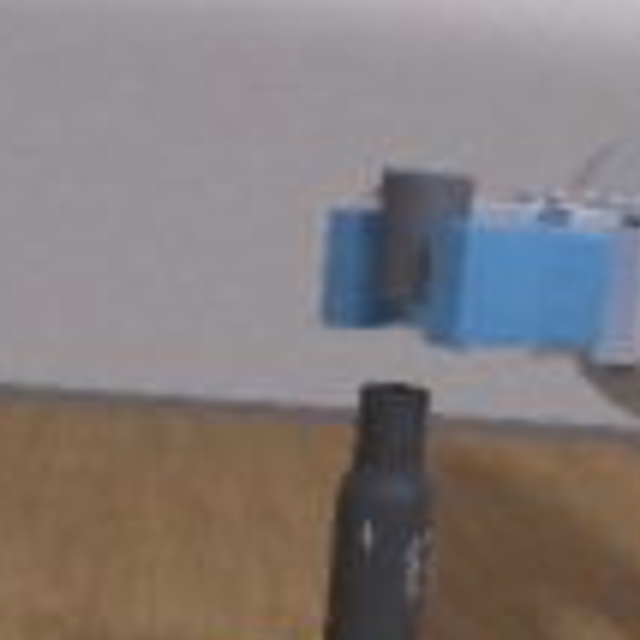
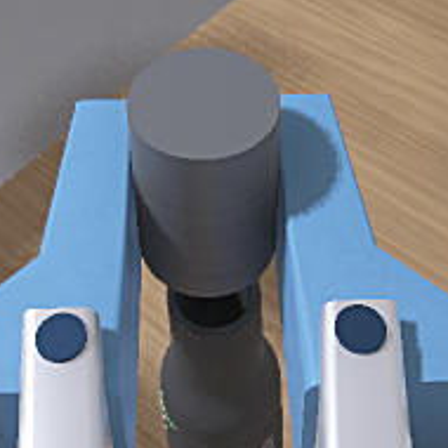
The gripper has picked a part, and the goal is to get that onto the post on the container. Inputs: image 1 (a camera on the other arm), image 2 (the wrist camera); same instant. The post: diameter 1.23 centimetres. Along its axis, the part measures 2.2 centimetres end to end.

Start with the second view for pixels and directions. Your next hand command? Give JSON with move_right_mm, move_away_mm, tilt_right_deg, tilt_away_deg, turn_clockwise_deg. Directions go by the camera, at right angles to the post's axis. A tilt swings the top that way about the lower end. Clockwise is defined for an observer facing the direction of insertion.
{"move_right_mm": 0.2, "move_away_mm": 3.1, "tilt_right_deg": -2, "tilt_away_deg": 0, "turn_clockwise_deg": 0}
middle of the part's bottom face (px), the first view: (416, 302)
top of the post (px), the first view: (395, 388)
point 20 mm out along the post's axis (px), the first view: (409, 273)
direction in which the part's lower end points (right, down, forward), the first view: [-0.11, 0.98, 0.17]
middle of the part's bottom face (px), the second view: (207, 237)
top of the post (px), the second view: (213, 292)
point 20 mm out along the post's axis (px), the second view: (205, 188)
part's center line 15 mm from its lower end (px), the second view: (204, 149)
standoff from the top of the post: 15.1 mm
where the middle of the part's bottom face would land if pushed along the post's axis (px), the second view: (213, 314)
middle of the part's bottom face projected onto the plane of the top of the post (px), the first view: (406, 387)

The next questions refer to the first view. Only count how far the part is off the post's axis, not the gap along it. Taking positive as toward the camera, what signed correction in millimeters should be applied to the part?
+2.5 mm

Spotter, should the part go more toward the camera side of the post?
Yes
